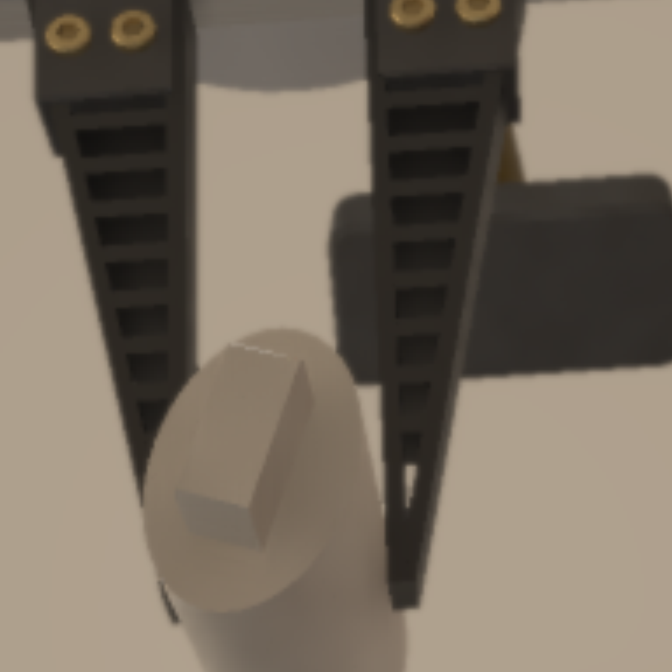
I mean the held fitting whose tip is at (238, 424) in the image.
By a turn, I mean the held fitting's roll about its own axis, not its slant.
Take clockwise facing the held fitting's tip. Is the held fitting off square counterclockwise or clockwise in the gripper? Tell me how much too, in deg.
clockwise, 20 degrees
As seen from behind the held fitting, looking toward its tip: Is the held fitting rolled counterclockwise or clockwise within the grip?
counterclockwise
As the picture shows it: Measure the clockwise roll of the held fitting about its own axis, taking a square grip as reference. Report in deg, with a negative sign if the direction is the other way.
+20
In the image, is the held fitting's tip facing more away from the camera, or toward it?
toward
